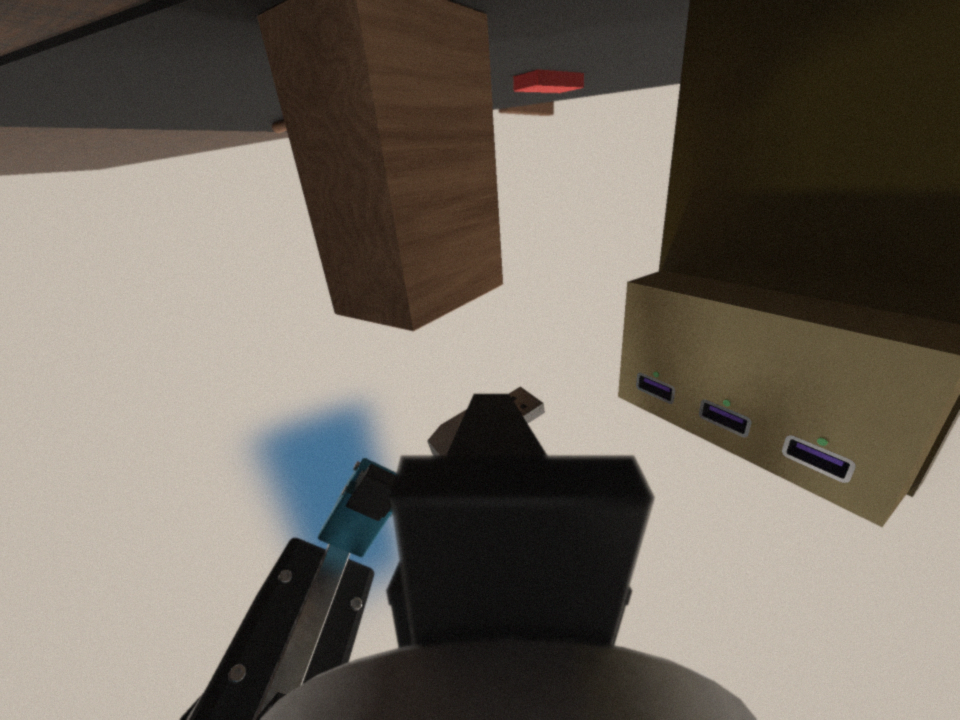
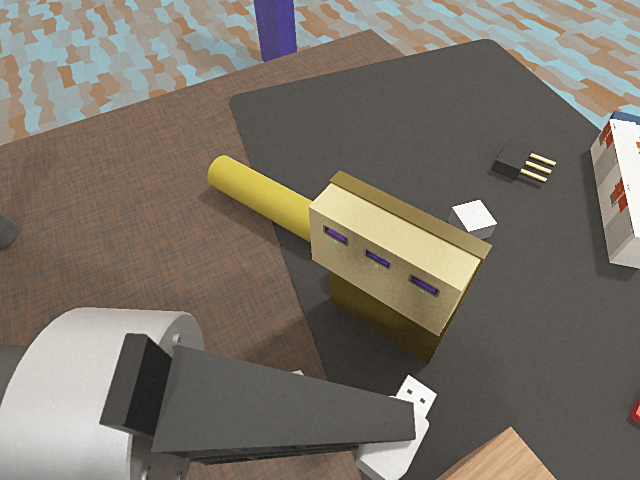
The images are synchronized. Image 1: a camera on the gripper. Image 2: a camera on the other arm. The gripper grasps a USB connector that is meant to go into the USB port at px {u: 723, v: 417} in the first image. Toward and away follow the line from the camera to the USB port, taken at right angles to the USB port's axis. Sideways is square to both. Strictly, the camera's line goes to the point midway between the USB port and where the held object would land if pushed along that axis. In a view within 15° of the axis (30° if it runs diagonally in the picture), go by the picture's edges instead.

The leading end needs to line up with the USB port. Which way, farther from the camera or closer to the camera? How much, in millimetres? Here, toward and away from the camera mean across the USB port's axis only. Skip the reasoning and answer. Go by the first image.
Closer, 26.6 mm
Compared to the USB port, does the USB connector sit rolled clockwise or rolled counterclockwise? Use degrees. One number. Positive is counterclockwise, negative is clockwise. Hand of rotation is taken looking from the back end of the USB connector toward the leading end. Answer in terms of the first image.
-4
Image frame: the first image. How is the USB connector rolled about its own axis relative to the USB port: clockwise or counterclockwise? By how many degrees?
Clockwise, 4 degrees
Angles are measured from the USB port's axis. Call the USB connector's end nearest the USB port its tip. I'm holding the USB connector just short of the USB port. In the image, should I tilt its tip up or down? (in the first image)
Down
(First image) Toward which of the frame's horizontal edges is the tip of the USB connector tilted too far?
Toward the top edge
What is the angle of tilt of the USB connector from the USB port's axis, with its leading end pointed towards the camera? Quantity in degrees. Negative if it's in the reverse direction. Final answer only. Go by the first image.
+8
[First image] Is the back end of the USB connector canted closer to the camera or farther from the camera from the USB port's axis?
Farther
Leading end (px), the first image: (532, 398)
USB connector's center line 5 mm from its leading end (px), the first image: (520, 406)
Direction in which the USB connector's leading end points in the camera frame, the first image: [0.82, -0.45, 0.36]
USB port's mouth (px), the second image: (377, 259)
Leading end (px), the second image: (420, 386)
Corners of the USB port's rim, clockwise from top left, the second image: (366, 249), (390, 263), (389, 269), (365, 255)
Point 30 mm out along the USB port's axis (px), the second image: (339, 308)
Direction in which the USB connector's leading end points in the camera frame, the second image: [0.58, -0.55, 0.61]
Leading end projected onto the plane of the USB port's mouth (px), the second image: (464, 311)
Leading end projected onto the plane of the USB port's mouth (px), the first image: (610, 362)
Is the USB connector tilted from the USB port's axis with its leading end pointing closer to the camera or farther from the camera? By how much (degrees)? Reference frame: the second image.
Farther, 10 degrees
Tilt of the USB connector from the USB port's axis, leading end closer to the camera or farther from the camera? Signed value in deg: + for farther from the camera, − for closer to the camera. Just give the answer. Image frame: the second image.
+10
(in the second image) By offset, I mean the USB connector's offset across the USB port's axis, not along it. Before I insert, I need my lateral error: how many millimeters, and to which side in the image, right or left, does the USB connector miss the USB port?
42.0 mm, right
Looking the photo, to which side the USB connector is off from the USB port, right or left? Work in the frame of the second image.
Right
